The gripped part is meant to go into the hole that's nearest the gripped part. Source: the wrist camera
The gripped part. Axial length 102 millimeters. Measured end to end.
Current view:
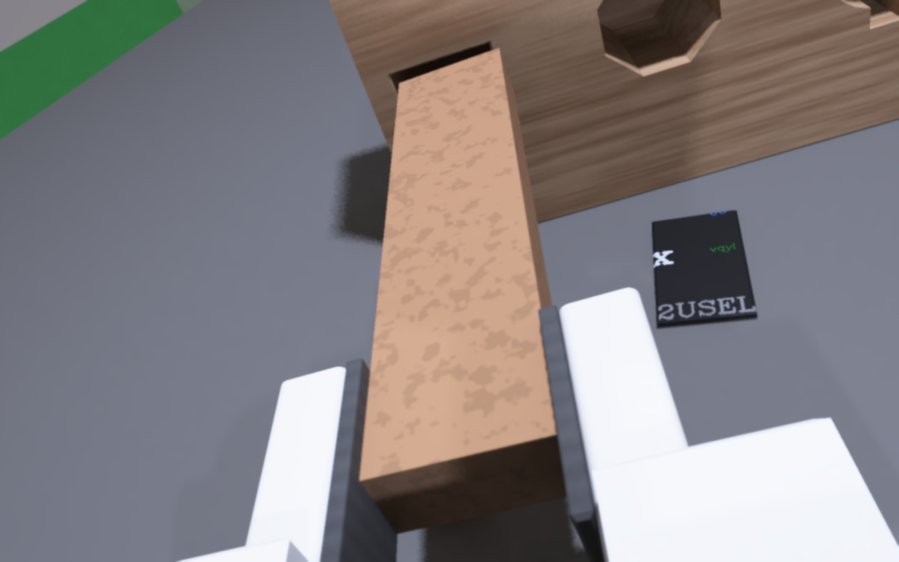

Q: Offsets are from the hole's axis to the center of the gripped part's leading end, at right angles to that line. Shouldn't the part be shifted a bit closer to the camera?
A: No

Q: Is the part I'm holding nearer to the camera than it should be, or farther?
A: It's nearer than it should be.

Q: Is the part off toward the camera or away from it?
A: toward

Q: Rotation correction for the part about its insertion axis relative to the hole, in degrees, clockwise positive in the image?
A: +3

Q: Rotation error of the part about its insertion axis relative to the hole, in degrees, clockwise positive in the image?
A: -3

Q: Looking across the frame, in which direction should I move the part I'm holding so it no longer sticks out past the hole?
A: To the left.

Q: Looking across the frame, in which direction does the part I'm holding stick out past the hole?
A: To the right.

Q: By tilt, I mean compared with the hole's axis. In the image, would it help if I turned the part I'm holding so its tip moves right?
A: No
